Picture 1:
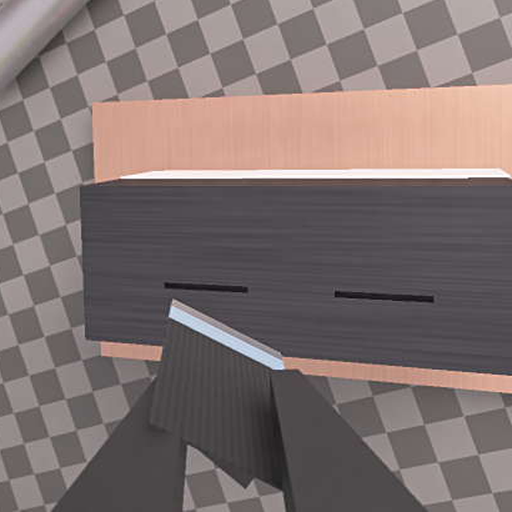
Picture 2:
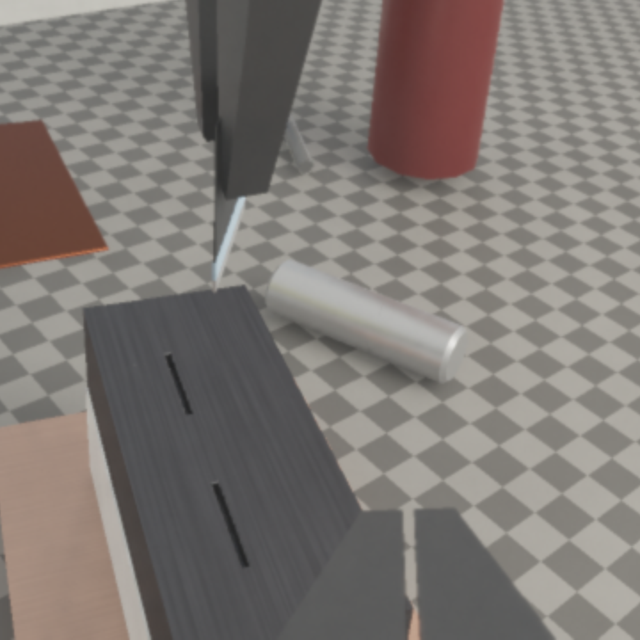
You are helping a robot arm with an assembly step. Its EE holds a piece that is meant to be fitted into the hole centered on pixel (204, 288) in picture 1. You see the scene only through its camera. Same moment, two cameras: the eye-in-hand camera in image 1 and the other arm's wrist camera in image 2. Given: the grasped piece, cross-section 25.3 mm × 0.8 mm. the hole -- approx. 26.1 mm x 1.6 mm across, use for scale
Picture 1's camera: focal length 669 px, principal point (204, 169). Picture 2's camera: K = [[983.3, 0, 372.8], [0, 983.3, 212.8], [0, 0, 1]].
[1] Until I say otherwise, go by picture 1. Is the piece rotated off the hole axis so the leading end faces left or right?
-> Left

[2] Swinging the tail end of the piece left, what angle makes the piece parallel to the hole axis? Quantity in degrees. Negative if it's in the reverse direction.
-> 18

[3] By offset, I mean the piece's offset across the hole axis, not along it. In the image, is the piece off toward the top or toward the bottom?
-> Top

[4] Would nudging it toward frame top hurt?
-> Yes

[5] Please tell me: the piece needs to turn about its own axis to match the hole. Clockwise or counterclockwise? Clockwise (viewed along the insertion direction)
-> Counterclockwise

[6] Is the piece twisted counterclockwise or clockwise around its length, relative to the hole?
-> Clockwise

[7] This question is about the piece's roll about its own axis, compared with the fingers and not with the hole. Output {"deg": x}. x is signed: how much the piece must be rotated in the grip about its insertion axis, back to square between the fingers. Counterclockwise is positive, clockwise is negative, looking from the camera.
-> {"deg": 30}

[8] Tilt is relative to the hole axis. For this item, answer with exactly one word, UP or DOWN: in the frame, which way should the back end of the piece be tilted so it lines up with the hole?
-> UP

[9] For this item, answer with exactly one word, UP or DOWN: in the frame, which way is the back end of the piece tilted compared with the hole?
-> DOWN
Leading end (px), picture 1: (226, 327)
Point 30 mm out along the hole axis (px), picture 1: (167, 315)
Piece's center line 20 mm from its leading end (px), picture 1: (228, 370)
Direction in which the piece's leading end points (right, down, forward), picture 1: [0.02, -0.15, 0.99]
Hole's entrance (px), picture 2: (178, 382)
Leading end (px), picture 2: (229, 248)
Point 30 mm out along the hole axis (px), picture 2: (178, 290)
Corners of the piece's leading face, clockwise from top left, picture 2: (241, 209), (244, 210), (216, 291), (212, 290)
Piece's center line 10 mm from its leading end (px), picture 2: (229, 219)
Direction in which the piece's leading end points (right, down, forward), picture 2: [-0.13, 0.67, 0.73]
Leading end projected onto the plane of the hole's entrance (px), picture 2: (223, 436)
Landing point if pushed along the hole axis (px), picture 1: (282, 271)

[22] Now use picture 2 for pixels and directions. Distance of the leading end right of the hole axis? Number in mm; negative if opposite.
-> 11.9

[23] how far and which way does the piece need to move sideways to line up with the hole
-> 11.9 mm left
